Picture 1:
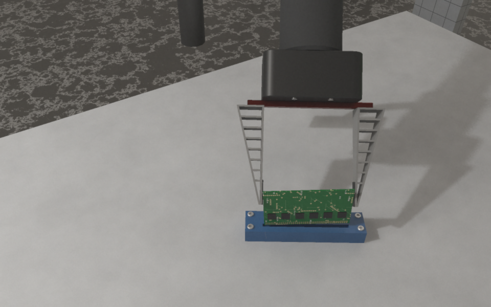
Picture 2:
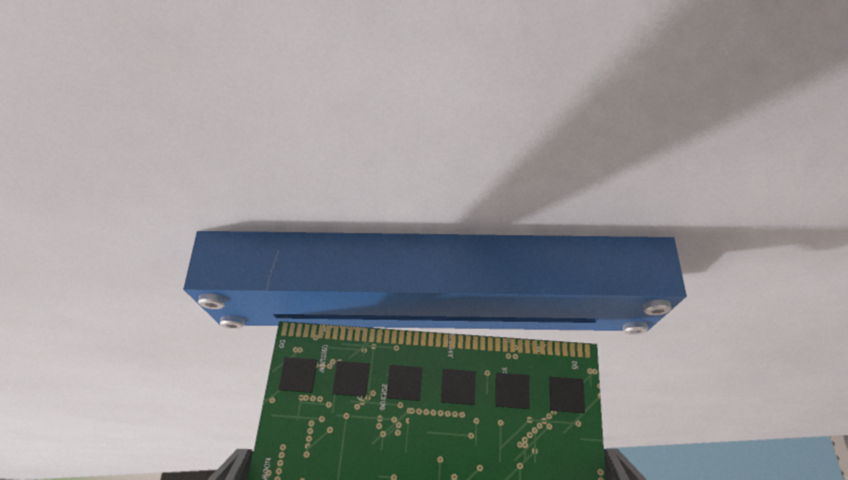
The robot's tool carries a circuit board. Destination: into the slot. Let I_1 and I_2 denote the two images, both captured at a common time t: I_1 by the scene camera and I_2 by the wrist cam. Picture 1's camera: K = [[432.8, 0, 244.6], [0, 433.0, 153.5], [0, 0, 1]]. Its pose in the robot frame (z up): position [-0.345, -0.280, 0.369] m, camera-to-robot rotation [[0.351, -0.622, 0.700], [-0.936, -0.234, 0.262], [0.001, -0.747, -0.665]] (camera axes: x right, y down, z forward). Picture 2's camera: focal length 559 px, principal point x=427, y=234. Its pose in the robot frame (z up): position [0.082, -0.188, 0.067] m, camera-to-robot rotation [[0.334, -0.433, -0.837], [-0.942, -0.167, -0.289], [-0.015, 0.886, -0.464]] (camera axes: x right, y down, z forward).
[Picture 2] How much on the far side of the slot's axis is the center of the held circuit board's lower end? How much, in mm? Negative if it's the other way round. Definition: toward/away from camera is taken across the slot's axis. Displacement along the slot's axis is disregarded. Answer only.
0
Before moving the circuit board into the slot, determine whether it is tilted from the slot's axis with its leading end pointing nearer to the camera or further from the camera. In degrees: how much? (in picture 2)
Nearer, 1°
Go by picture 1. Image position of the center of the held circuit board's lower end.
x=306, y=223
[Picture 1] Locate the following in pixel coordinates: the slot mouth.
x=305, y=225
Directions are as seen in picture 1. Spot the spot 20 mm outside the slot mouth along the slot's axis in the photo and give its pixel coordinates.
x=307, y=212
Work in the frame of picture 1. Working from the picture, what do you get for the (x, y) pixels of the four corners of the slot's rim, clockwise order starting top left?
x=262, y=223, x=348, y=224, x=349, y=227, x=262, y=226
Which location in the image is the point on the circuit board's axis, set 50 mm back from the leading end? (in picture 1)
x=308, y=190
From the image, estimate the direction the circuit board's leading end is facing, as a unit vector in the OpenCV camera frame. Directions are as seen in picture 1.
[0.06, 0.73, 0.68]
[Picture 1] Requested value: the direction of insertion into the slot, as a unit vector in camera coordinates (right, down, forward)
[0.00, 0.75, 0.66]
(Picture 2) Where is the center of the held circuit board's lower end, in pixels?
x=436, y=332
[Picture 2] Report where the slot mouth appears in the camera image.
x=435, y=318
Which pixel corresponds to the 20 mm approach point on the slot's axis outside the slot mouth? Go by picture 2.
x=434, y=392
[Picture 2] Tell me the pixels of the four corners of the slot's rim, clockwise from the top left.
x=272, y=313, x=599, y=318, x=595, y=323, x=275, y=318
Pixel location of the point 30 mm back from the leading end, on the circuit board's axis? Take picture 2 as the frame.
x=428, y=449
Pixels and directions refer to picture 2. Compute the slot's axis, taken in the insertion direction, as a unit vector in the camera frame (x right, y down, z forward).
[0.01, -0.89, 0.46]
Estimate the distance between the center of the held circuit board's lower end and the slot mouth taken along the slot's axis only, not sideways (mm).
4 mm
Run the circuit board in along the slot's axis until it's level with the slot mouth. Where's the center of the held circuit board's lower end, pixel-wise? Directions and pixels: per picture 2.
x=436, y=318
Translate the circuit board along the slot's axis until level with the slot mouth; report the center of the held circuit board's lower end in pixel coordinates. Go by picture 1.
x=306, y=225
